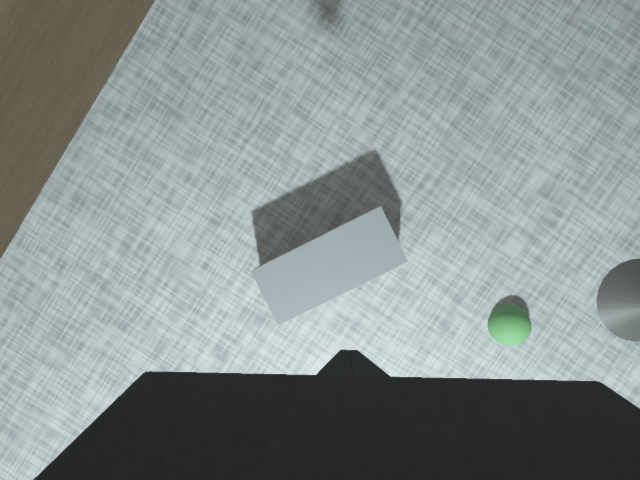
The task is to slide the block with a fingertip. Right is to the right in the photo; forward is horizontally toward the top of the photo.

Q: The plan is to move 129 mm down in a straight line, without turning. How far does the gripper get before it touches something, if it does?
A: About 96 mm
